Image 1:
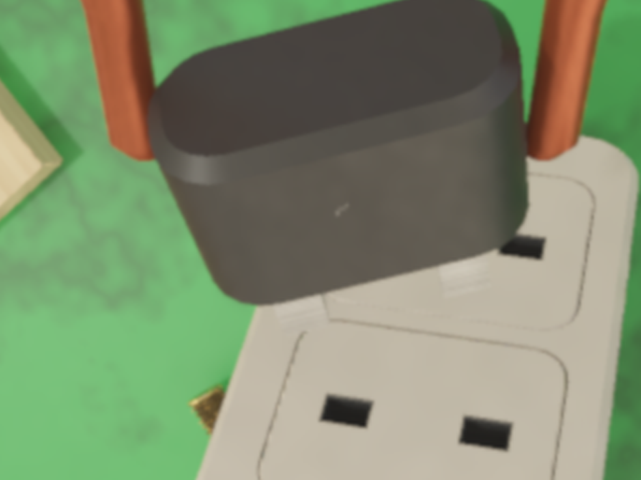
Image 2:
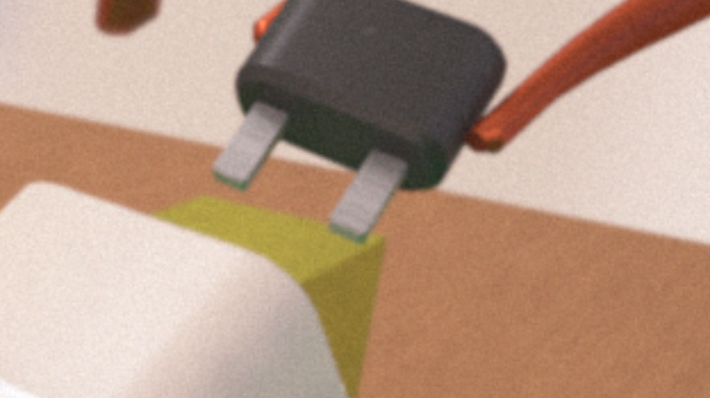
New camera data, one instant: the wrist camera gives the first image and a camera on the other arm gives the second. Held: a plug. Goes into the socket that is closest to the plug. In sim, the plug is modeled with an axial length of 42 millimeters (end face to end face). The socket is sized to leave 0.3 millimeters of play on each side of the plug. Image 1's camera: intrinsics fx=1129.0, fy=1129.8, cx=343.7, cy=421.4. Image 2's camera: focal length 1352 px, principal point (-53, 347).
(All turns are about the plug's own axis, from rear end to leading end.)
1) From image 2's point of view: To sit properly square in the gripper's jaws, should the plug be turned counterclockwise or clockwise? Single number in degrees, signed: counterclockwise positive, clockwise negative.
9
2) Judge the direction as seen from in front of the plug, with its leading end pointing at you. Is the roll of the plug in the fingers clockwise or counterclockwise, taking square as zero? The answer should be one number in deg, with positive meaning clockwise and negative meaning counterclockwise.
9
